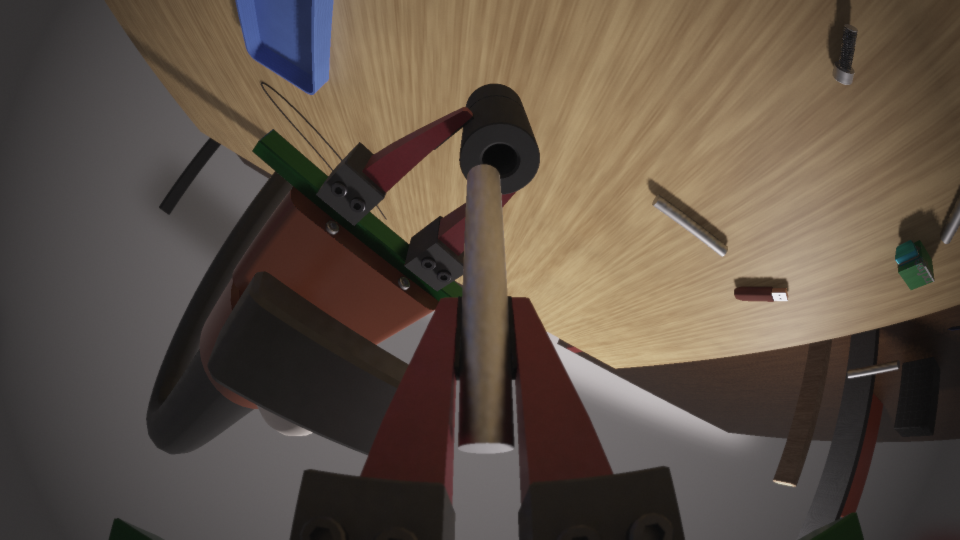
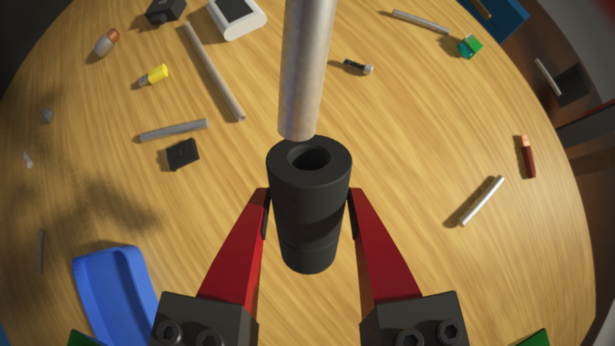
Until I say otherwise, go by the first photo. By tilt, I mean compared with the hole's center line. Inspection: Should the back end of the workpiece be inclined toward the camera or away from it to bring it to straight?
The back end should be inclined 8° toward the camera.
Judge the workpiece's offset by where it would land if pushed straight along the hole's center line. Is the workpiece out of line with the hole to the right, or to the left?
left
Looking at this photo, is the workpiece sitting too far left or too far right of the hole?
It's sitting too far left.
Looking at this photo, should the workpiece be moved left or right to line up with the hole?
It should be moved right.
